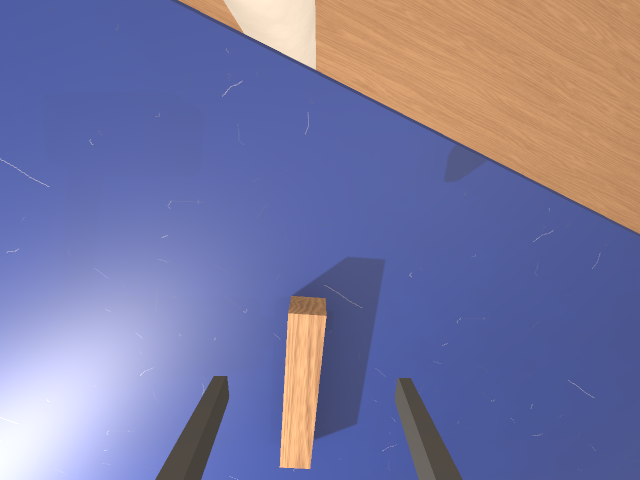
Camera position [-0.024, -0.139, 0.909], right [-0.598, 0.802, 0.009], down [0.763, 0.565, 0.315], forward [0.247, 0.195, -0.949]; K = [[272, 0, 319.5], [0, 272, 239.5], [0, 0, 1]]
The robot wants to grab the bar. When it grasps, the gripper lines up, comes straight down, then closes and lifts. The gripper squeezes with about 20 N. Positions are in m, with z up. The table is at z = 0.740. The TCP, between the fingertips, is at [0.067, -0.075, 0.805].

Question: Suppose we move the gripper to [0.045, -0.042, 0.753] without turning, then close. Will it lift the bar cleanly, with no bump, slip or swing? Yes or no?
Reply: No

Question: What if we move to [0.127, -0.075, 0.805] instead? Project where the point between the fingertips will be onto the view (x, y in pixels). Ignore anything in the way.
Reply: [248, 455]

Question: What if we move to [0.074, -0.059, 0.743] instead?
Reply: [326, 332]

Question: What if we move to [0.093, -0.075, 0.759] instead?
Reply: [291, 354]

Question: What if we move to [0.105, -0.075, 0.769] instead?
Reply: [279, 378]
